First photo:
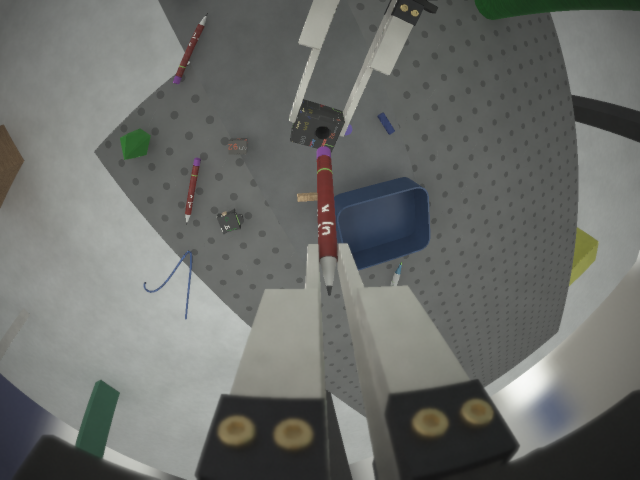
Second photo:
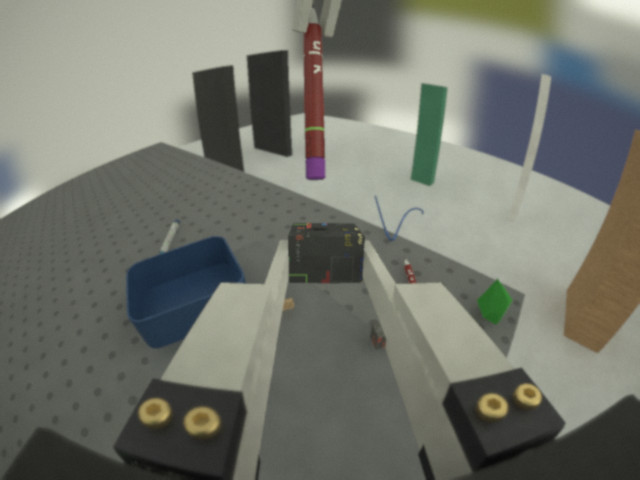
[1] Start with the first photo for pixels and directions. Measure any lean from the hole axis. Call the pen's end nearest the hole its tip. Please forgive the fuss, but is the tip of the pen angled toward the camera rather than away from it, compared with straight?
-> Yes
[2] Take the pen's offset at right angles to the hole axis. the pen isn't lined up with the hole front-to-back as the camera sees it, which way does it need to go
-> forward, toward the camera
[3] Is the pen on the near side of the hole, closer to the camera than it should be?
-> No
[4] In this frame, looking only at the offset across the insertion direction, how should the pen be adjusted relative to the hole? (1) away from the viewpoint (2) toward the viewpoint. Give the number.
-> 2
